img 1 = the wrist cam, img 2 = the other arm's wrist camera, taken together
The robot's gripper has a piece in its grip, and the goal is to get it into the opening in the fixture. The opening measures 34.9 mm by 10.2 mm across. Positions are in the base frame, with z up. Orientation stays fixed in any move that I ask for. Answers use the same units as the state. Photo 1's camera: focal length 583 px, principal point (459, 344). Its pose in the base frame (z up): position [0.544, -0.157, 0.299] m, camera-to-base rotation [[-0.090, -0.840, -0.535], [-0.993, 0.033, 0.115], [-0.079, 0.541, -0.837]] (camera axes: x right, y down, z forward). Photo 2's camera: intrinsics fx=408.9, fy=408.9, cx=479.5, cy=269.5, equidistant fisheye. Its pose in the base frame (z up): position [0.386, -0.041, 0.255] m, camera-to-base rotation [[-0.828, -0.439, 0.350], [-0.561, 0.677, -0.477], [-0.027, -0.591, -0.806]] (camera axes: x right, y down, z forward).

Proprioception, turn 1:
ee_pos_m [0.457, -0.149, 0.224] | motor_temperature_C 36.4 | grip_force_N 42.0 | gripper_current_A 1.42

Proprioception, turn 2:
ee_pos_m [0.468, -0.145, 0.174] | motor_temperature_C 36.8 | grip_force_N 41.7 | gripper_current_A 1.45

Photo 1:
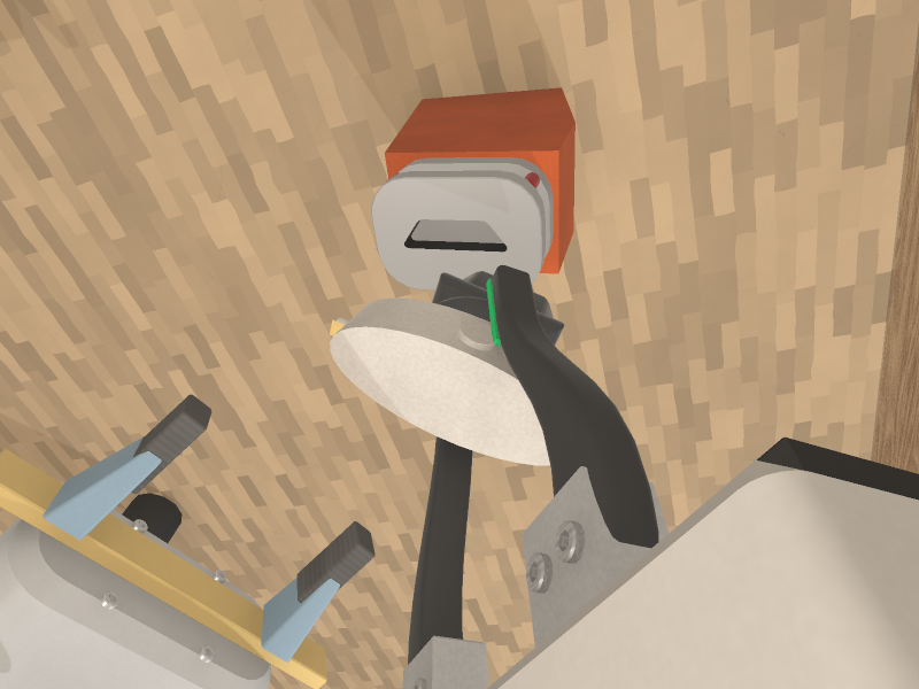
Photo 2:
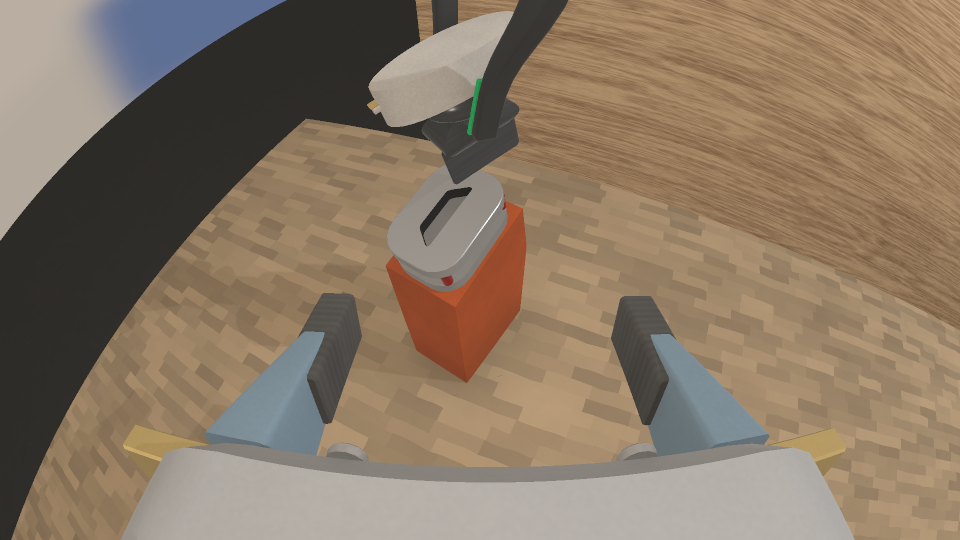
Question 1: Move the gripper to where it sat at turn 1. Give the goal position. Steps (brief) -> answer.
Now at [0.468, -0.145, 0.174]
Move by [-0.011, -0.004, 0.050]
x: 0.468 - 0.011 = 0.457
y: -0.145 - 0.004 = -0.149
z: 0.174 + 0.050 = 0.224
So: [0.457, -0.149, 0.224]
